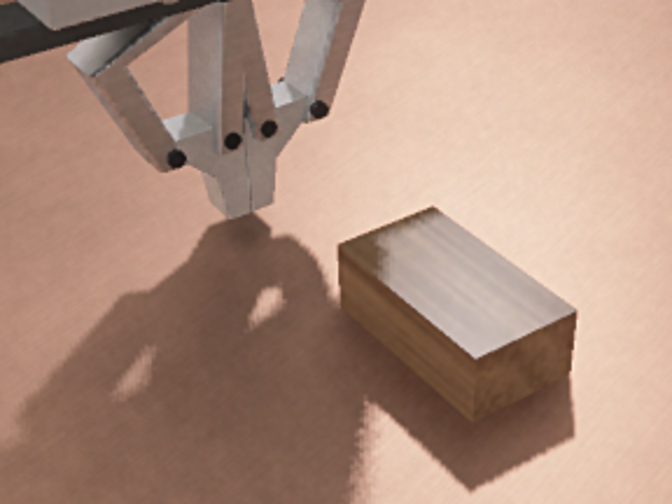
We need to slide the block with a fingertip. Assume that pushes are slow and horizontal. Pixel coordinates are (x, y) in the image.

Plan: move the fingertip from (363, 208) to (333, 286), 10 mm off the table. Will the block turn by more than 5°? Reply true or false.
true
